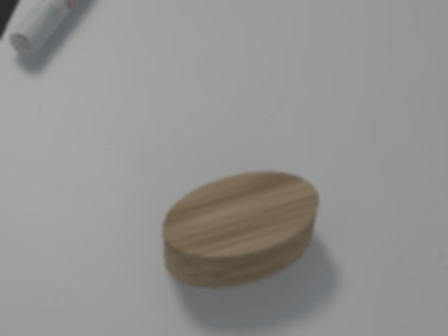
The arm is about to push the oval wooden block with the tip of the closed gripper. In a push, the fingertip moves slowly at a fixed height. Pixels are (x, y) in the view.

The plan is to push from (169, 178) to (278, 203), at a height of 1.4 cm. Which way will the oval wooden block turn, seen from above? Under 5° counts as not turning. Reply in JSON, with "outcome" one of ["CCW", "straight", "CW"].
{"outcome": "CW"}
